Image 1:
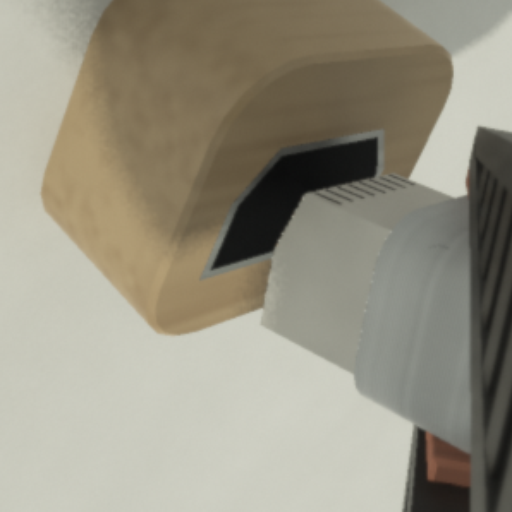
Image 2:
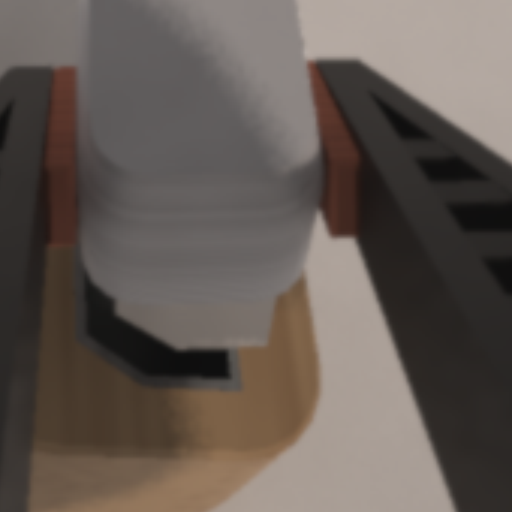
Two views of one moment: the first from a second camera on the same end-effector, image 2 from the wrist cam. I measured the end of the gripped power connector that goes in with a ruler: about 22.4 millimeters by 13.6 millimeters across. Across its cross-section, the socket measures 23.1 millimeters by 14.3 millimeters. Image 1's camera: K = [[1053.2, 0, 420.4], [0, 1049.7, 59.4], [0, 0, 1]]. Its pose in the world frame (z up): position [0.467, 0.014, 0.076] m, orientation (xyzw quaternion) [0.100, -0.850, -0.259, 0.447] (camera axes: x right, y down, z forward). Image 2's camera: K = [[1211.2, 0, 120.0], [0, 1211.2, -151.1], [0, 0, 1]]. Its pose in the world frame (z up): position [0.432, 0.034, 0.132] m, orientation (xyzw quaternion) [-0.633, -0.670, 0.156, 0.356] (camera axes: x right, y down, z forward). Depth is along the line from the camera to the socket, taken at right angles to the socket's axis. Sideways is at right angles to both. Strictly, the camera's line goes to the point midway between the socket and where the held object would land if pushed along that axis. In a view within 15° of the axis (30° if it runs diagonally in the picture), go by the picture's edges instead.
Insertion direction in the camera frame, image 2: [-0.28, 0.66, 0.70]
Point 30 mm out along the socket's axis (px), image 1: (510, 378)
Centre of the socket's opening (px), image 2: (151, 258)
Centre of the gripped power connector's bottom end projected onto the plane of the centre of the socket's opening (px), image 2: (165, 260)
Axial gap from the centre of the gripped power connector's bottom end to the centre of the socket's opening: 5.9 mm
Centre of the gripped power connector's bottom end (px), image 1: (338, 240)
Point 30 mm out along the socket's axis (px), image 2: (259, 106)
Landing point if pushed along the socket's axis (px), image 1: (303, 208)
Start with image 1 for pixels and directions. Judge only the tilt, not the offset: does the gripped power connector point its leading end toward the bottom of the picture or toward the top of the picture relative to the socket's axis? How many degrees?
15 deg down
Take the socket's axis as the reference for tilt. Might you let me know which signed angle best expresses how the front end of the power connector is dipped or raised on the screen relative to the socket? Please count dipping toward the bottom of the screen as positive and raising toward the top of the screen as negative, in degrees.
+15°
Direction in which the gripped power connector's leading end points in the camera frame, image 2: [0.01, 0.70, 0.71]
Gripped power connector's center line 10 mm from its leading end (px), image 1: (413, 274)
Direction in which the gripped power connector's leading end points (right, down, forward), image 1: [-0.82, -0.26, 0.52]
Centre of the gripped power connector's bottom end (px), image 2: (184, 234)
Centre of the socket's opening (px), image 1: (308, 197)
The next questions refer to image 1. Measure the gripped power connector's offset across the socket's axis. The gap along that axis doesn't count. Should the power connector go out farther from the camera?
No
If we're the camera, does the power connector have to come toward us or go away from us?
toward us
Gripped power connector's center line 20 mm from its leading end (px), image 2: (191, 123)
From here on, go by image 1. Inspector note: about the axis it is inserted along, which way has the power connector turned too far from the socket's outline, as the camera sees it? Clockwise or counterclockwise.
clockwise
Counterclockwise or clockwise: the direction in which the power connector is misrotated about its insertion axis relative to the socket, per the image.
clockwise
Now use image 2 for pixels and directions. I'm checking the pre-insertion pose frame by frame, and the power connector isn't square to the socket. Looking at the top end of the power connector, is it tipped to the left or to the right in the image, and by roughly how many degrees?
To the left, about 15°
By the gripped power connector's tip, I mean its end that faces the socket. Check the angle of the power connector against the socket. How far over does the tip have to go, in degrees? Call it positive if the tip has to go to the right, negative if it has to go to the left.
-15°
